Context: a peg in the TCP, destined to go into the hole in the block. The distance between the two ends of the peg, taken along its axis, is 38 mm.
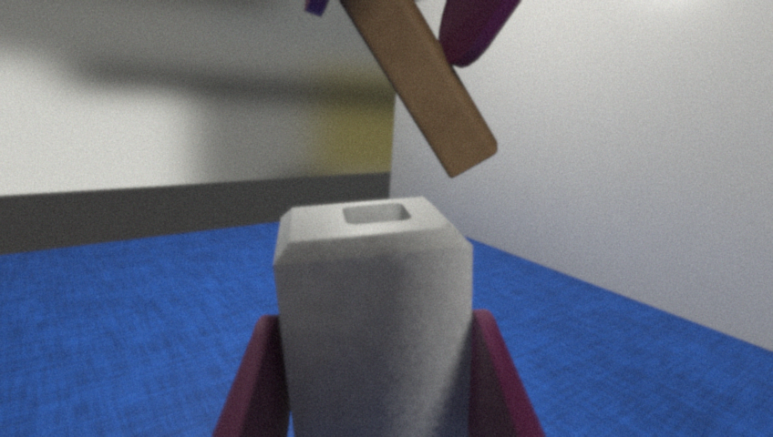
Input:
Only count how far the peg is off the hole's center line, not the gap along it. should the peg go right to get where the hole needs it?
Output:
no

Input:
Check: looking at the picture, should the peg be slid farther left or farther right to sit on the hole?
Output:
Farther left

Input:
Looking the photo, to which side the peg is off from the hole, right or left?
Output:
Right

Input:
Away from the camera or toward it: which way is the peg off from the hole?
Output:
away

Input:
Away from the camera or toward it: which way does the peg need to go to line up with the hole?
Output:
toward

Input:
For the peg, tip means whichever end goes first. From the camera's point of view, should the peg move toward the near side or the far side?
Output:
Toward the near side.

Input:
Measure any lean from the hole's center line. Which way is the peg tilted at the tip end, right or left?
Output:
Right

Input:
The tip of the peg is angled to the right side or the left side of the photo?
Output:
It is angled to the right side.
